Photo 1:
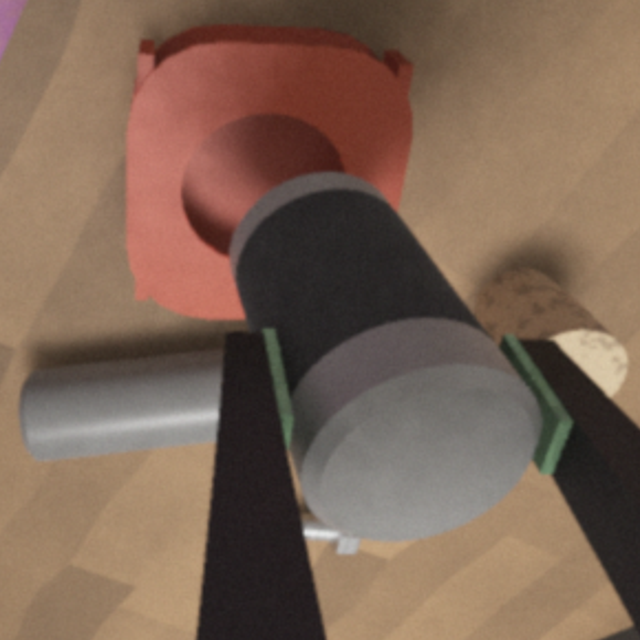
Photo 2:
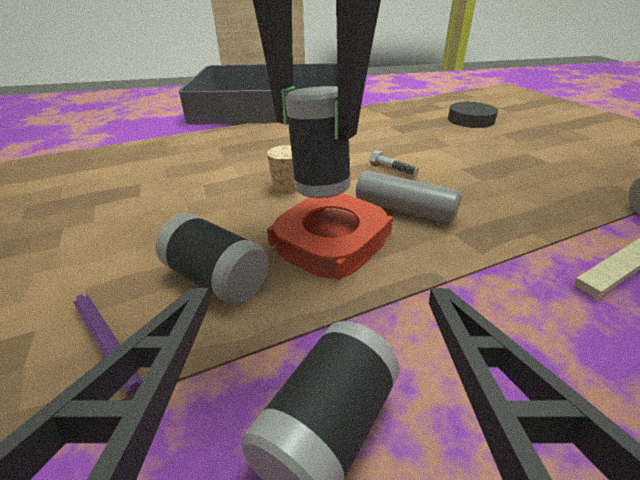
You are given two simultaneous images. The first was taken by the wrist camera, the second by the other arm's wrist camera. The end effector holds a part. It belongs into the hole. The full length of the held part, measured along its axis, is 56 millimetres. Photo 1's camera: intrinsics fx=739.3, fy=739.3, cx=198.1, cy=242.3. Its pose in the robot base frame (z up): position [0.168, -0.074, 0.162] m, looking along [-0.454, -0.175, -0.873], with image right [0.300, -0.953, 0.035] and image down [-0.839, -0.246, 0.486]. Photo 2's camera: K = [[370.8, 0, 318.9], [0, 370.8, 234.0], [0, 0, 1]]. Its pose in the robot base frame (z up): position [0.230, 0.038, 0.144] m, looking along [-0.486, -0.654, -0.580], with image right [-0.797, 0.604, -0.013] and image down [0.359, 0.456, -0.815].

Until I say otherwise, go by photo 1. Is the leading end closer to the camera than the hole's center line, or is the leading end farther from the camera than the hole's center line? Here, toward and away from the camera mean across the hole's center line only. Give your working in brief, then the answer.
Photo 1: leading end at (311, 244), hole at (263, 192)
Photo 2: leading end at (323, 188), hole at (330, 220)
Let g be the gap along the axis, d the offset away from photo 1's camera, and s the offset to the right in photo 1
s ≈ 6.2 mm
In photo 1 it looks 12.1 mm out along the axis: 0.44 g + 0.9 d - 0.04 s = 12.1
In photo 2 it looks 19.6 mm out along the axis: 0.84 g + 0.53 d + 0.15 s = 19.6
Solving: g = 19.6 mm, d = 4.1 mm
Answer: Farther

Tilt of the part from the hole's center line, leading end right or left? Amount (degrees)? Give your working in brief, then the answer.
Leading end at (311, 244)
50 mm back along its center line: (409, 435)
If it were straight, that would be at (373, 422)
The difference has a component of 32.5 px right
At about 7.35 px/mm, that's 32.5 / 7.35 = 4.4 mm
Its tail end leans asin(4.4 / 50) = 5° that way, so its leading end points left
Answer: 5° left

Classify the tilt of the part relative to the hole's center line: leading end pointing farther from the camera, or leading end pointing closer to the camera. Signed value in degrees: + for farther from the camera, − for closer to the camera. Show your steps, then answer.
Leading end at (311, 244)
50 mm back along its center line: (409, 435)
If it were straight, that would be at (373, 422)
The difference has a component of 24.1 px farther from the camera
At about 5.29 px/mm, that's 24.1 / 5.29 = 4.6 mm
Its tail end leans asin(4.6 / 50) = 5° that way, so its leading end points closer to the camera
Answer: -5
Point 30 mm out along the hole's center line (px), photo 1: (282, 263)
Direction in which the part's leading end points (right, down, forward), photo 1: [-0.15, -0.53, 0.83]
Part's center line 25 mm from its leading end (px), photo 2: (320, 148)
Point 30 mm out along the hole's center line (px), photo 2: (331, 177)
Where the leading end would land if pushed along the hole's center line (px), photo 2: (323, 216)
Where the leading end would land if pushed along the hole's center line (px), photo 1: (296, 200)

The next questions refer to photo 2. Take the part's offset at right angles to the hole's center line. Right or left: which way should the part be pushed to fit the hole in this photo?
It should be pushed to the right.

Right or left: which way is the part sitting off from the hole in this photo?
left
